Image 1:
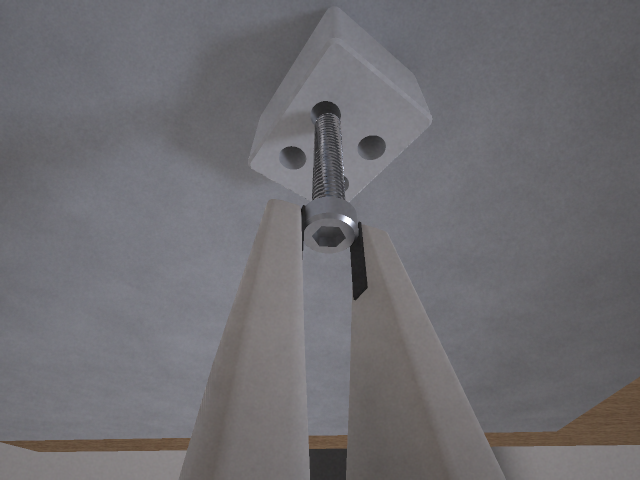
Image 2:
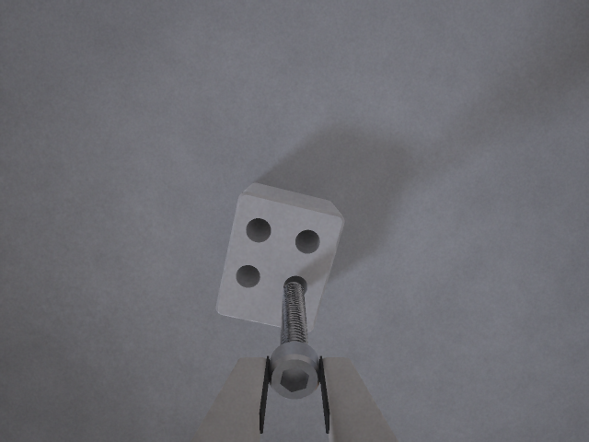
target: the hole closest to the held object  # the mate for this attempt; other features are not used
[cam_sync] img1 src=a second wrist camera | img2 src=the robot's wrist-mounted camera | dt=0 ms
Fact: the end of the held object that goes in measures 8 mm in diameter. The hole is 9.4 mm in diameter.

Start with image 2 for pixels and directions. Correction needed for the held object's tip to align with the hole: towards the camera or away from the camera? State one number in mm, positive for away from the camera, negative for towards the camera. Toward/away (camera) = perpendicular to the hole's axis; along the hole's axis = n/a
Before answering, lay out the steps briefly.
Image 2: tip at (293, 291), hole at (295, 287)
Image 1: tip at (327, 125), hole at (325, 116)
Let g be the gap along the axis, d the offset away from image 2's camera, and s the offset to the right in image 2
s ≈ -0.9 mm
In image 2 it looks 1.5 mm out along the axis: 0.43 g + 0.9 d + 0.01 s = 1.5
In image 1 it looks 2.5 mm out along the axis: 0.46 g - 0.83 d - 0.31 s = 2.5
Solving: g = 4.2 mm, d = -0.3 mm
So: 0.3
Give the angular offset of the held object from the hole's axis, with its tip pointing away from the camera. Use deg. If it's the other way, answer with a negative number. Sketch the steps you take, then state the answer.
Tip at (293, 291)
30 mm back along its center line: (294, 339)
If it were straight, that would be at (294, 339)
The difference has a component of 0.1 px away from the camera
At about 3.15 px/mm, that's 0.1 / 3.15 = 0.0 mm
Its rear end leans asin(0.0 / 30) = 0° that way
So: 0
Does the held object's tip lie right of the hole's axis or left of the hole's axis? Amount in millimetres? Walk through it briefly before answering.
Tip at (293, 291), hole at (295, 287)
Gap along the axis ≈ 4.2 mm
Pushed straight in, it lands at (293, 286)
Its miss has a component of 2.4 px left
Scale that way ≈ 2.56 px/mm
Offset = 2.4 / 2.56 = 0.9 mm
So: 0.9 mm left
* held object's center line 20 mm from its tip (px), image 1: (328, 164)
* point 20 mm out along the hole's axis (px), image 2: (296, 313)
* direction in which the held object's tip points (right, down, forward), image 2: [-0.01, -0.23, 0.97]
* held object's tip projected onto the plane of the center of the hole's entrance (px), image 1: (327, 118)
